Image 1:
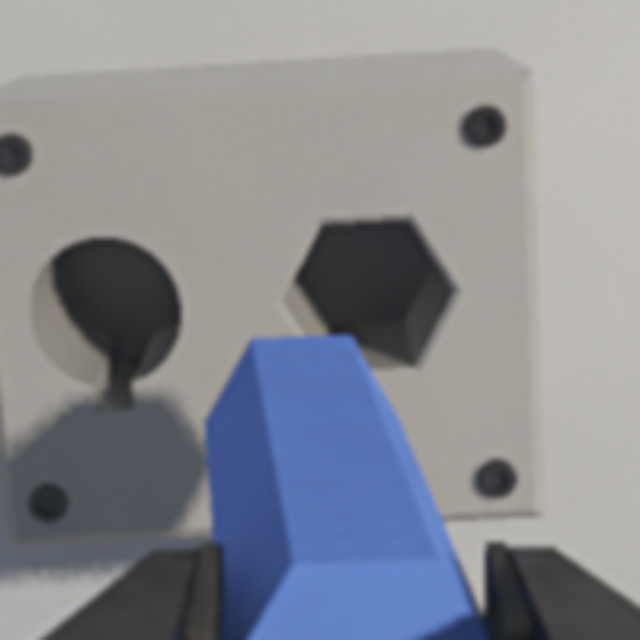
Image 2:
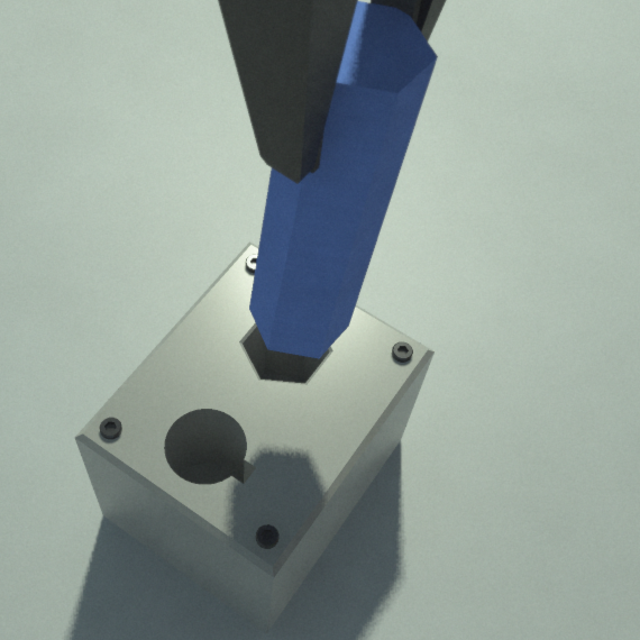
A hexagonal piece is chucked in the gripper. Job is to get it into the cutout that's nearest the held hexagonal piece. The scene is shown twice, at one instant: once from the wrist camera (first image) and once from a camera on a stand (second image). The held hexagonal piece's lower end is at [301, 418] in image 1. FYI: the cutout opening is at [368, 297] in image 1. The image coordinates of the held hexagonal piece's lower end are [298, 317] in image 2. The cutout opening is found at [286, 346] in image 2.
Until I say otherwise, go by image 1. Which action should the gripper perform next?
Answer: Swing the hexagonal piece's back end 4° left, pivoting on its leading end. Roll it 3° counterclockwise, as seen from its back end. Shift the hexagonal piece 7.2 mm right and 7.0 mm toward the top of the picture. Then slide it straight in.
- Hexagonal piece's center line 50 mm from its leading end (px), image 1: [347, 602]
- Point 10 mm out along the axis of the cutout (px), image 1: [370, 313]
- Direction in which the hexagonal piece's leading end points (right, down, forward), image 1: [-0.08, -0.32, 0.95]
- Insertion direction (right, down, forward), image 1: [0.00, -0.28, 0.96]
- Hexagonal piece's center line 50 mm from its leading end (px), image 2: [346, 122]
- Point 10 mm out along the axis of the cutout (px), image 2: [288, 322]
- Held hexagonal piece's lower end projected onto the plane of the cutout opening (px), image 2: [290, 386]
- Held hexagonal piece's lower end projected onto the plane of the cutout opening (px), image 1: [303, 358]
